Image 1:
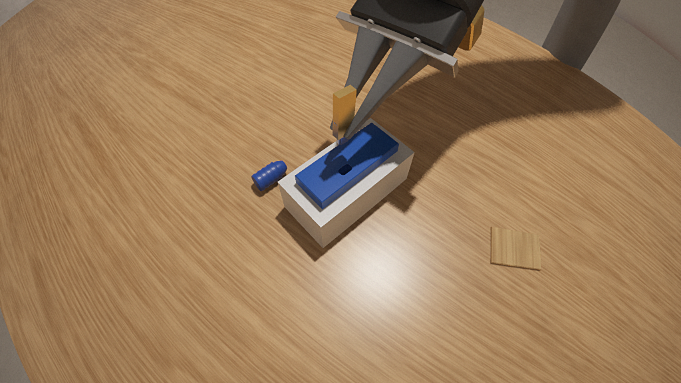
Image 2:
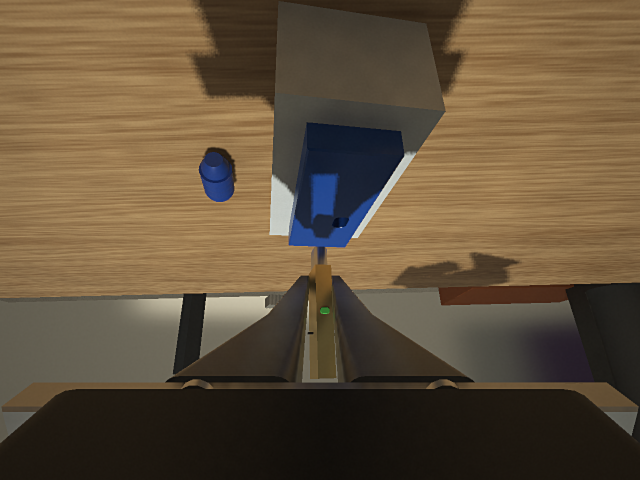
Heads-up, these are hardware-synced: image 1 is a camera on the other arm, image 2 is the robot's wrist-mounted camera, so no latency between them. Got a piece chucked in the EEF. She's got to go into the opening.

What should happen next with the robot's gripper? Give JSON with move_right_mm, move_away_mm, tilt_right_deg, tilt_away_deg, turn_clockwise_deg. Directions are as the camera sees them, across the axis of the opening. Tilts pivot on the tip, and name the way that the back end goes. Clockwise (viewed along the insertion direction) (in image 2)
{"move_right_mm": 9.0, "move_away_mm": 9.1, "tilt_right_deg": 0, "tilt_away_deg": 1, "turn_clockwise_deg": -4}
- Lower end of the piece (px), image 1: (342, 140)
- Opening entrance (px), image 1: (345, 169)
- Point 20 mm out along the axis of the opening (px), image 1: (345, 151)
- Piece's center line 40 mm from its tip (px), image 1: (344, 96)
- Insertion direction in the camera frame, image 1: [-0.01, 0.52, 0.85]
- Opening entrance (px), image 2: (340, 222)
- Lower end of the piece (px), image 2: (318, 250)
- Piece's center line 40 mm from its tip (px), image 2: (322, 366)
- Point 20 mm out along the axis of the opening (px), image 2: (342, 269)
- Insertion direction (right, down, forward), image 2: [-0.02, -0.93, 0.38]
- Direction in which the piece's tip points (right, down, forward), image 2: [-0.03, -0.92, 0.39]
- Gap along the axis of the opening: 0.0152 m
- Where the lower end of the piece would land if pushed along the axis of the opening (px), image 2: (317, 213)
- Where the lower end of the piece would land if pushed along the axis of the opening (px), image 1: (342, 154)
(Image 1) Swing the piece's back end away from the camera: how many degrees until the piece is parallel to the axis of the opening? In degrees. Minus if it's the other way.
-0.5
